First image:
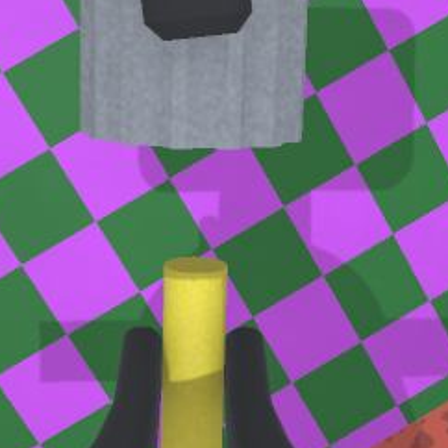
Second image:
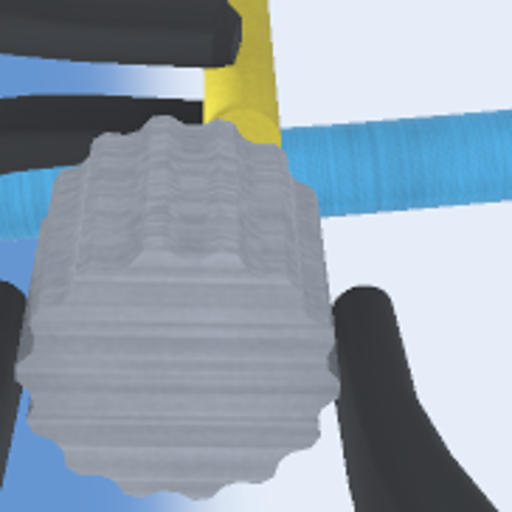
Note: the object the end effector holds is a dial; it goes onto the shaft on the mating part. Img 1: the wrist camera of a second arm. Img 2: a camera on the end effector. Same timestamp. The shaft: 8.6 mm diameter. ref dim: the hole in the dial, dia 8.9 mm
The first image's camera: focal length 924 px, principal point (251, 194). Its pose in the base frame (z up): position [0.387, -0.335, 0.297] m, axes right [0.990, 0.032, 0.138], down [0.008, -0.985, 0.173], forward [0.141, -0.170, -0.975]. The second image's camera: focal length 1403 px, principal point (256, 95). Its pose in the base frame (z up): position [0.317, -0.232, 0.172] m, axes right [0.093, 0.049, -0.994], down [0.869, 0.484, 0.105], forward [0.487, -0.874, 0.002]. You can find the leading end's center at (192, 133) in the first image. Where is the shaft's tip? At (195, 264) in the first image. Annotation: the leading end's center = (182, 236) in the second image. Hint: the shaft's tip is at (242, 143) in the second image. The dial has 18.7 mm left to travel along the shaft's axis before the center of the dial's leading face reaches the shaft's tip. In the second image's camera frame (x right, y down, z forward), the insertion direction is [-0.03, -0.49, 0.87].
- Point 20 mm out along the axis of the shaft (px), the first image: (199, 118)
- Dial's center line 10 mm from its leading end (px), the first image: (194, 53)
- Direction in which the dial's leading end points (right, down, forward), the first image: [-0.03, 0.98, 0.19]
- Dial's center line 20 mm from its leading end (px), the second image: (179, 369)
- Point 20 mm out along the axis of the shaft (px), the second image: (247, 248)
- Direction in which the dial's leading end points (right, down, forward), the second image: [-0.03, -0.49, 0.87]
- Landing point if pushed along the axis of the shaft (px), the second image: (184, 139)
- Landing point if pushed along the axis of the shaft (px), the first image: (189, 277)

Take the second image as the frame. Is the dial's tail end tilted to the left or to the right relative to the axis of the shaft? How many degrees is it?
0.0°

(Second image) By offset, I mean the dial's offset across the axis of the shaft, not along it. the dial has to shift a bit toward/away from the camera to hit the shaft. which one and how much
away, 0.7 mm

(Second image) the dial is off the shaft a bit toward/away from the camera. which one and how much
toward, 0.7 mm

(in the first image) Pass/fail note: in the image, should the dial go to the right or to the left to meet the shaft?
To the right

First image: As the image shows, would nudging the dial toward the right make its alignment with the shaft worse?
No
